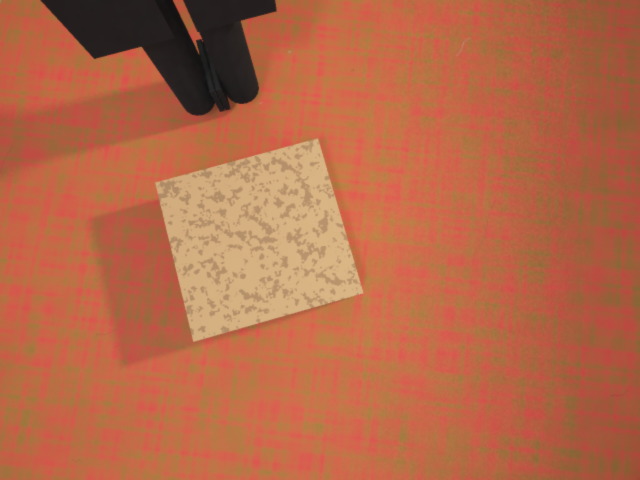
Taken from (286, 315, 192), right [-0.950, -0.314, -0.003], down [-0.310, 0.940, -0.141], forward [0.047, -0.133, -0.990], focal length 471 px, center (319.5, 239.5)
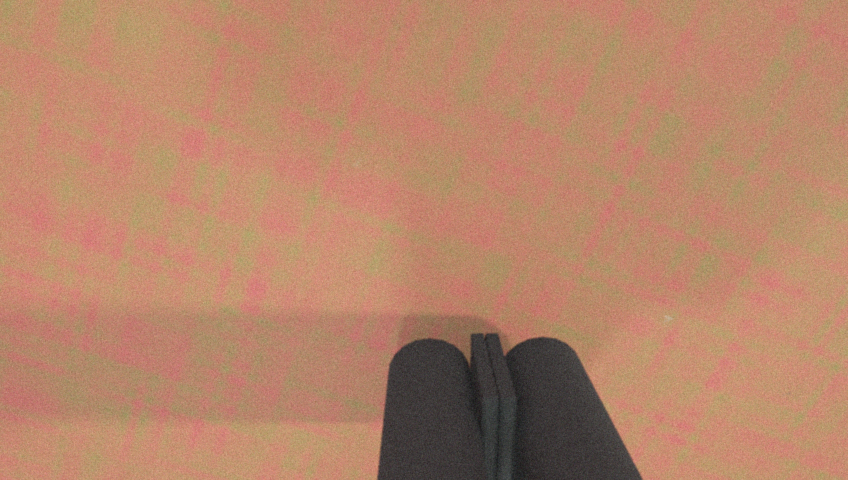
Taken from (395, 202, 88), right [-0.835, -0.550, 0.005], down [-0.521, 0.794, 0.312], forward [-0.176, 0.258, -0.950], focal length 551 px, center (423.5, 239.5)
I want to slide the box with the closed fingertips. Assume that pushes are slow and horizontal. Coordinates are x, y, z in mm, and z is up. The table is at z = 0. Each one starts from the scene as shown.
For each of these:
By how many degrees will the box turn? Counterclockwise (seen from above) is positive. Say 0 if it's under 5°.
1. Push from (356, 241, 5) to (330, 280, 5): 0
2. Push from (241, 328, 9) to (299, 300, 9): 7
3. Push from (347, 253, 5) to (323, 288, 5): 0
